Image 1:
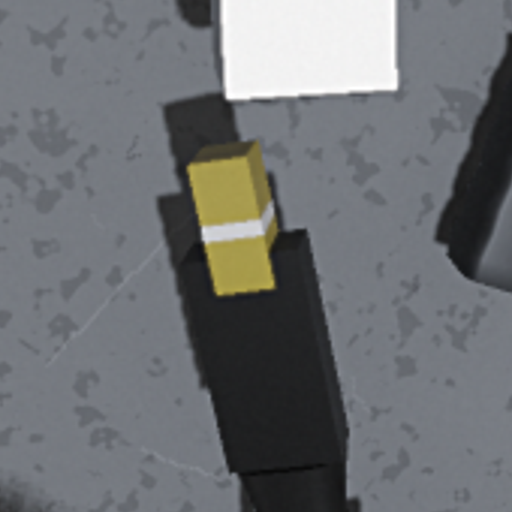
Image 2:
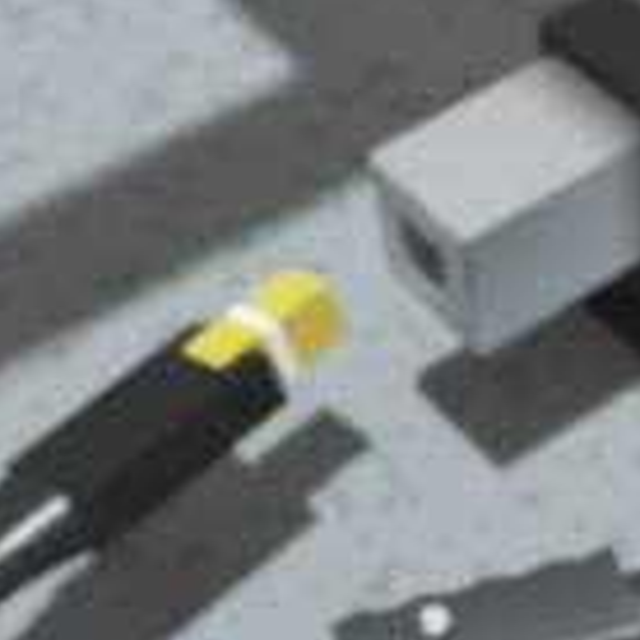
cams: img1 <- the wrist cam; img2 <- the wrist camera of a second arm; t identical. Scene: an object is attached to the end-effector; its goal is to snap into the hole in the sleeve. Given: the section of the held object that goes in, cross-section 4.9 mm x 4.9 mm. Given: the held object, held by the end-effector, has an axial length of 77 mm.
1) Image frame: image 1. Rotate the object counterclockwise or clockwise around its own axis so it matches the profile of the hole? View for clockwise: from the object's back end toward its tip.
Clockwise
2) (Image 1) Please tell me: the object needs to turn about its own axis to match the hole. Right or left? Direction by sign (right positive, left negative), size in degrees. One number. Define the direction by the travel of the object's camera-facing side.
18
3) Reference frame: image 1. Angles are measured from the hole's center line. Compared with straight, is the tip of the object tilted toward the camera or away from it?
The tip is tilted 2° toward the camera.
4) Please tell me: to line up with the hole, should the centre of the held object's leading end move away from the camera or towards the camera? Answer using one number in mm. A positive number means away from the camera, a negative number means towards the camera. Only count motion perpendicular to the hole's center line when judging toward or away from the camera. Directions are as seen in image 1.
-4.4
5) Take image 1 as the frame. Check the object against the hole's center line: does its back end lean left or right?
Right
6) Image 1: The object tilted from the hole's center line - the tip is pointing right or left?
Left
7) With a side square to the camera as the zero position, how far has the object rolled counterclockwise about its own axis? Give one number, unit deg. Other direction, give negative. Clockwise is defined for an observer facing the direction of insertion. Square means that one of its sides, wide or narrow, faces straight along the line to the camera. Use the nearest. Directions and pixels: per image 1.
16
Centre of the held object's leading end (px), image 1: (223, 151)
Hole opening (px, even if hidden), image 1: (300, 82)
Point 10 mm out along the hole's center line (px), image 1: (305, 207)
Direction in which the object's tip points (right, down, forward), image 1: [-0.18, -0.95, -0.26]
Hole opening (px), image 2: (421, 257)
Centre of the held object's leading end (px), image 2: (319, 300)
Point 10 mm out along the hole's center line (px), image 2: (312, 320)
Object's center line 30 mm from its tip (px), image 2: (22, 530)
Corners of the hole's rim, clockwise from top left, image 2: (396, 211), (439, 250), (446, 303), (404, 263)
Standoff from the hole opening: 6.3 mm
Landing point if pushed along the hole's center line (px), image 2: (385, 263)
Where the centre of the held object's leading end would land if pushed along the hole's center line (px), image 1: (219, 75)
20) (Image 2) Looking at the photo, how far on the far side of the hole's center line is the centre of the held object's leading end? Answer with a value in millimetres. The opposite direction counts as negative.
7.6
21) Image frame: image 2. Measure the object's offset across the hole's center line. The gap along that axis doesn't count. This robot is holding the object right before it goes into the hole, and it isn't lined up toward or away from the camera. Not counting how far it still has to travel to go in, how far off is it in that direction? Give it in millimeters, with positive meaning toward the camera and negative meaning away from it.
-7.6 mm
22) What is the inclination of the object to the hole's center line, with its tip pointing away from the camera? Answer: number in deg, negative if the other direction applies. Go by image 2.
6
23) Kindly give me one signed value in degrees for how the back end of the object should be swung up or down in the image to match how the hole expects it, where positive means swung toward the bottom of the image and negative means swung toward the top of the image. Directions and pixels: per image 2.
-8°
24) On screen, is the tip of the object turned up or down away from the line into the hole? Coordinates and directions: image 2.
up
